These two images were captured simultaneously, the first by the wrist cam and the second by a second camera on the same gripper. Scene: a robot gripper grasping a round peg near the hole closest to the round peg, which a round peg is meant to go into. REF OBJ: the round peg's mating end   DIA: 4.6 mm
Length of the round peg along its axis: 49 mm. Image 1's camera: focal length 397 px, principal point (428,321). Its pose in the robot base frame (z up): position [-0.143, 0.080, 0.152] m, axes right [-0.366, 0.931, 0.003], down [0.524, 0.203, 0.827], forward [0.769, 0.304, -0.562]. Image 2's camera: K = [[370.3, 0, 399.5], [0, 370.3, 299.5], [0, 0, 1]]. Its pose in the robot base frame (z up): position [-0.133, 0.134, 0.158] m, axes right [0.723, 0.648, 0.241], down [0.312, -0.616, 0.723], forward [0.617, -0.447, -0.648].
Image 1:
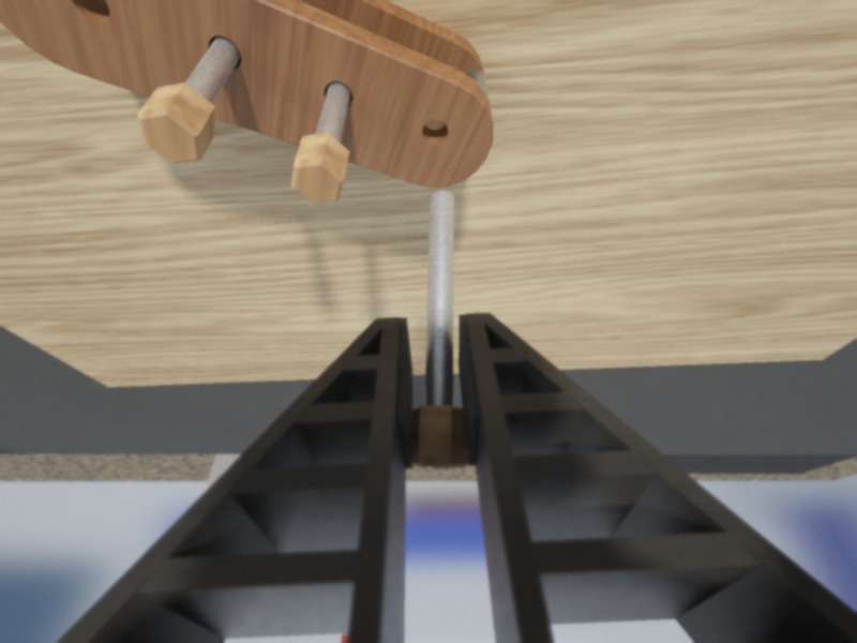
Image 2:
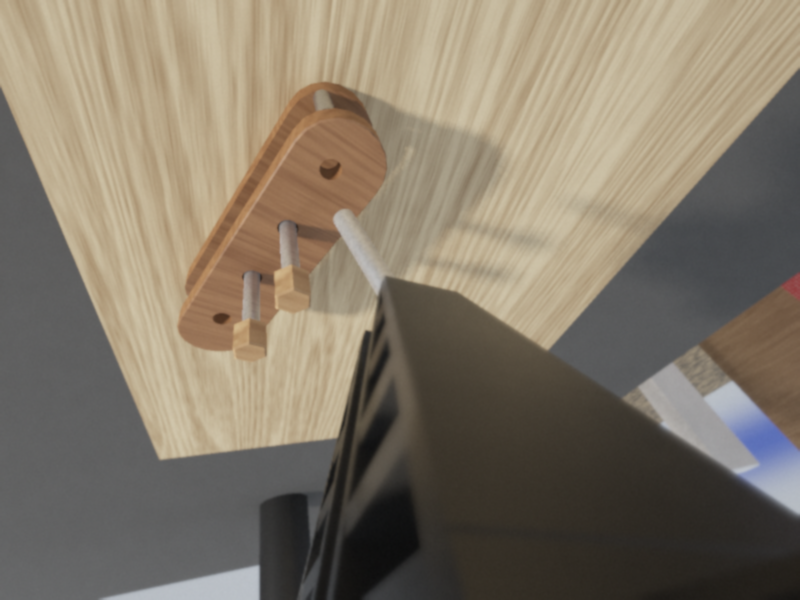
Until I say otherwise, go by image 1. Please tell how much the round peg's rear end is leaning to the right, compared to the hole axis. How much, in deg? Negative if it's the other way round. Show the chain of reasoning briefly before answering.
Tip at (441,198)
30 mm back along its center line: (439,348)
If it were straight, that would be at (446,328)
The difference has a component of 7.2 px to the left
At about 6.27 px/mm, that's 7.2 / 6.27 = 1.1 mm
Its rear end leans asin(1.1 / 30) = 2° that way, so its tip points to the right
Answer: -2

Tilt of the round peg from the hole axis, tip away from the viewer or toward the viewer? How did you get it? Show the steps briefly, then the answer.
If it were straight, the round peg would be seen about 39° from end-on
It's seen about 54° from end-on
Its rear end leans 54 - 39 = 15° away from the viewer, so its tip points toward the viewer
Answer: Toward

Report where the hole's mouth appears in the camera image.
(435,132)

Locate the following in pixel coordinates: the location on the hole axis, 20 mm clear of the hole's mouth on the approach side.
(436,189)

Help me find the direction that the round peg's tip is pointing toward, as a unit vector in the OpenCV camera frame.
[0.02, -0.95, 0.33]

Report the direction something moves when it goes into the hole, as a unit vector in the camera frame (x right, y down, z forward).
[0.00, -0.83, 0.56]

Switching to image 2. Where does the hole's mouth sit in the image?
(330,169)

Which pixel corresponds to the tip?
(343,217)

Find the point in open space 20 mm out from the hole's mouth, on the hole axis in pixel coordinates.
(341,213)

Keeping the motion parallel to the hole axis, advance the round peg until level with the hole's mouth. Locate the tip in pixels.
(330,166)

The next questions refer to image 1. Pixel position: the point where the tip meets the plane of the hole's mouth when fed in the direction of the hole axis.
(439,131)

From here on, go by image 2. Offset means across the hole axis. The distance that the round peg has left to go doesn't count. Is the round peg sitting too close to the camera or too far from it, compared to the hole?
Too close

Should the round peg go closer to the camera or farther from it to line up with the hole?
Farther
